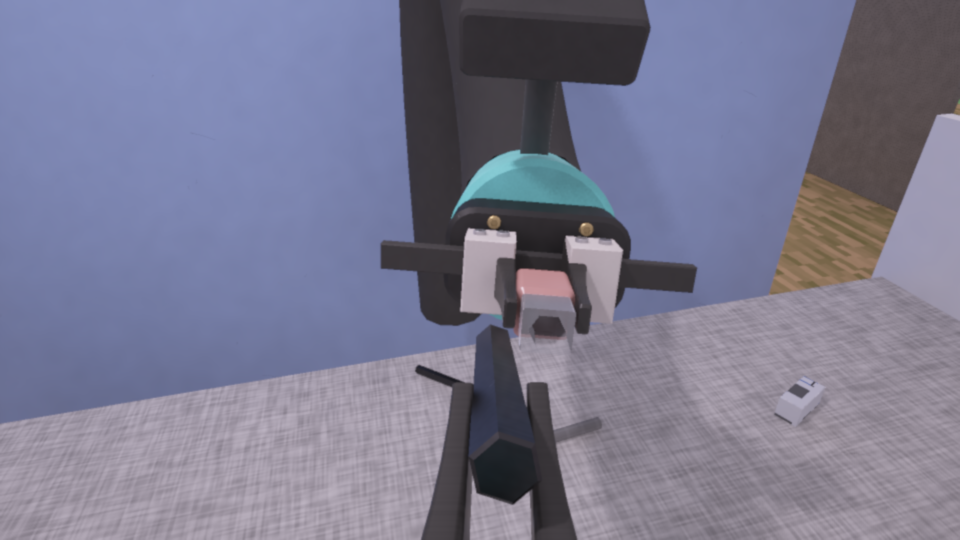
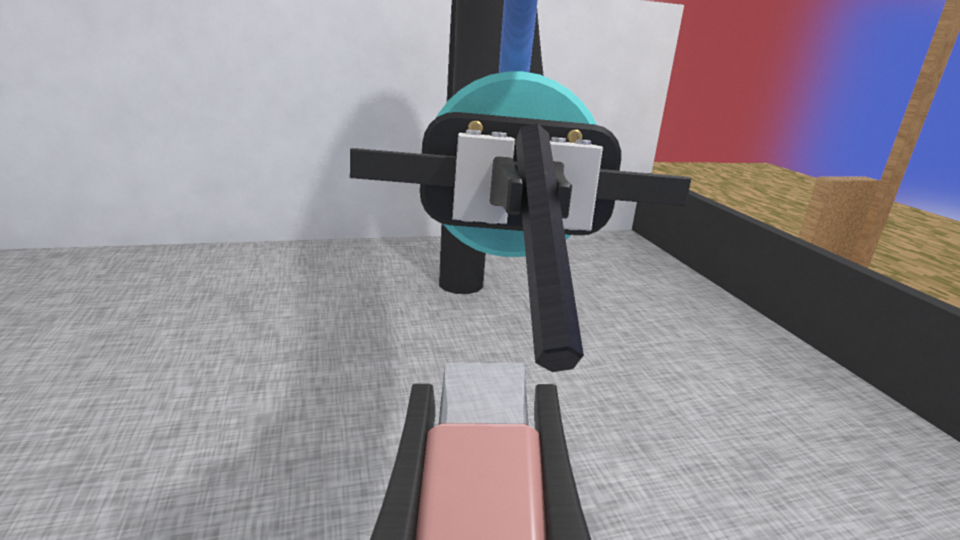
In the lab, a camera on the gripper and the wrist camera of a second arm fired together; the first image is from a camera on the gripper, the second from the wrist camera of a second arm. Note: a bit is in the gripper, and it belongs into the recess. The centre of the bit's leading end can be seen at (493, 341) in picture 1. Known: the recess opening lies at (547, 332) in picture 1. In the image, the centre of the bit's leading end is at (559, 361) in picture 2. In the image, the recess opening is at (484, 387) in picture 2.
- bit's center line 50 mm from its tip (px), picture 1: (499, 406)
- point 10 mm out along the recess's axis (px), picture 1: (550, 347)
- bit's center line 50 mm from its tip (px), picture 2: (538, 190)
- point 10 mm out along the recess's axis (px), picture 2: (485, 346)
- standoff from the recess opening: 7.0 mm
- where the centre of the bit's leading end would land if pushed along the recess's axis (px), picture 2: (563, 390)
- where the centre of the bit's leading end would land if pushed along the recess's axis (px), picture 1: (494, 331)

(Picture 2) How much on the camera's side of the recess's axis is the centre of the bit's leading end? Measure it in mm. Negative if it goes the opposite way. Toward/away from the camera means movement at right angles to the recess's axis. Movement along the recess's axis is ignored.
-2.0

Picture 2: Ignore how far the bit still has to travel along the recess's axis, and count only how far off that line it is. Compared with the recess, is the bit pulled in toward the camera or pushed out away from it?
Pushed out

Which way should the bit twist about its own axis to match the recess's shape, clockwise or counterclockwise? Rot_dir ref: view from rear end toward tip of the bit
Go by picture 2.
counterclockwise

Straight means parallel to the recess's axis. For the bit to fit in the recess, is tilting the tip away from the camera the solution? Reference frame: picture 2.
No

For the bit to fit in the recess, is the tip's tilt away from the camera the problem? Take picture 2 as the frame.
Yes

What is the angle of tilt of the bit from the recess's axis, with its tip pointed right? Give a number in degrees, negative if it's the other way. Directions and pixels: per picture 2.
+1

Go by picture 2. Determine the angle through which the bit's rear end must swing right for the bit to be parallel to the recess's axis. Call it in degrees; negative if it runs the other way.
+1

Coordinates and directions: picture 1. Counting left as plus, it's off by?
14.2 mm

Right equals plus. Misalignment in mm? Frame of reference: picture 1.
-14.2 mm
